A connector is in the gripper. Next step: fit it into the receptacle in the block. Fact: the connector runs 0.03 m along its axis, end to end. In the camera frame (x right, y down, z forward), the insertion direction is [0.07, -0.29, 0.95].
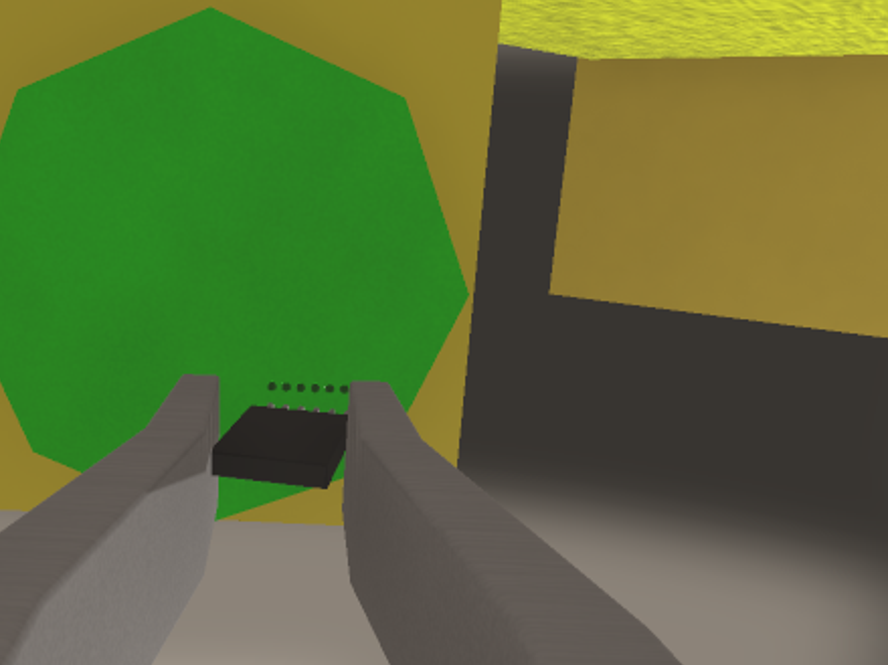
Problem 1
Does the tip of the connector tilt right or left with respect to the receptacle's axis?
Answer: Right
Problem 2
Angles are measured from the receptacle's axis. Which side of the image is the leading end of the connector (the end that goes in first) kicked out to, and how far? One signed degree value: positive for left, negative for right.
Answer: -11°
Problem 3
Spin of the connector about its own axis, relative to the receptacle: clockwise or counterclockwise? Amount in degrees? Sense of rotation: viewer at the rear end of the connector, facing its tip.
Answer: 0°
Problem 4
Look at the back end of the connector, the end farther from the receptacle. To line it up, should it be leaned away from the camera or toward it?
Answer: Away
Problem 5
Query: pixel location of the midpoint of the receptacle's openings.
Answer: (307, 387)
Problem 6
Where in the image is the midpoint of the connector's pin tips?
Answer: (308, 409)
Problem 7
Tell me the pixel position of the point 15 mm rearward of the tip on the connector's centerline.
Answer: (290, 436)
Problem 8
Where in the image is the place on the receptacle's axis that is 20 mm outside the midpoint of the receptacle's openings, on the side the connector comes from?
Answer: (309, 423)
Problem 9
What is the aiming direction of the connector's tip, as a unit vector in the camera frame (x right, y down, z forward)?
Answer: [0.26, -0.27, 0.93]
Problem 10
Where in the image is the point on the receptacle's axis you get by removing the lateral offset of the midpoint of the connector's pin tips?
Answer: (308, 409)
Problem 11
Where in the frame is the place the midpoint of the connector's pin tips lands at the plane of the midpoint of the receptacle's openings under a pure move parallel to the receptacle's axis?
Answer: (307, 387)
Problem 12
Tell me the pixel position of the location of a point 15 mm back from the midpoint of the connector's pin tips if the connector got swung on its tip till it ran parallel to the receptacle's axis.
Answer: (310, 439)
